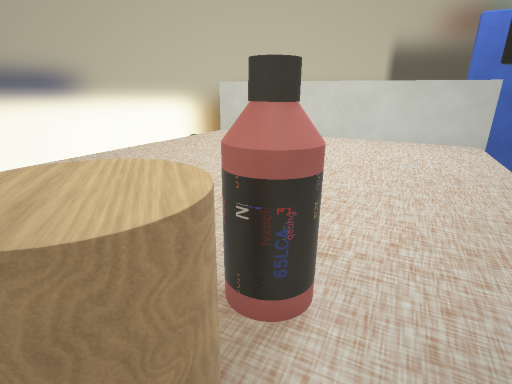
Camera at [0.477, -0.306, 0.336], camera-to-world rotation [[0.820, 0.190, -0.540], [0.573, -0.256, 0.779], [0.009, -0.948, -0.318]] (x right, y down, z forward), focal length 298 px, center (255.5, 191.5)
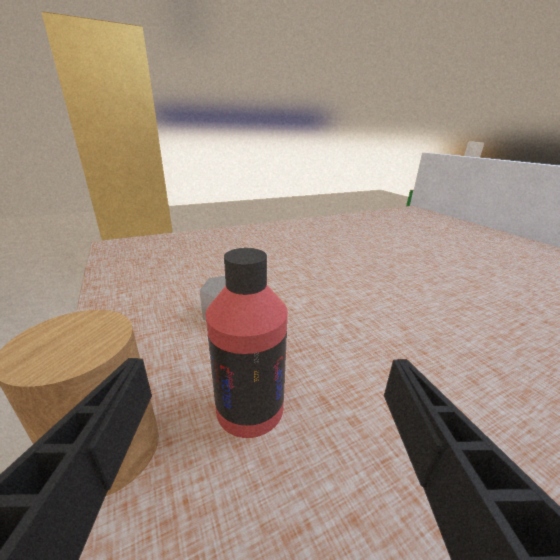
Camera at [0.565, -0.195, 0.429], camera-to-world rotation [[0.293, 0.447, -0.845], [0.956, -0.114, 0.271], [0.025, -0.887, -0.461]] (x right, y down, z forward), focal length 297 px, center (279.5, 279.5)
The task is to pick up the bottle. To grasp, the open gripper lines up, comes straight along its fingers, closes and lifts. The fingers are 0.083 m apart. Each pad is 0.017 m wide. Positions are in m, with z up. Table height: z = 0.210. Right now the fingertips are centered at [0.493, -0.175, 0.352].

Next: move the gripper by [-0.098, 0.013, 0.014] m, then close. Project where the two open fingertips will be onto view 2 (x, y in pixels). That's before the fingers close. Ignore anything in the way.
[180, 240] and [316, 242]

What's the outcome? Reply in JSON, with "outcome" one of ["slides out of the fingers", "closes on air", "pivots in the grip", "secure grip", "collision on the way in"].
{"outcome": "closes on air"}

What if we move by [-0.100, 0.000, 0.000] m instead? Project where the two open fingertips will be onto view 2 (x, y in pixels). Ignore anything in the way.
[161, 262] and [293, 263]

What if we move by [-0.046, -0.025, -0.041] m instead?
[117, 381] and [279, 381]

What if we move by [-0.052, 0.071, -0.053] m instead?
[290, 356] and [418, 356]

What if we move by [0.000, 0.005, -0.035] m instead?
[177, 438] and [382, 437]
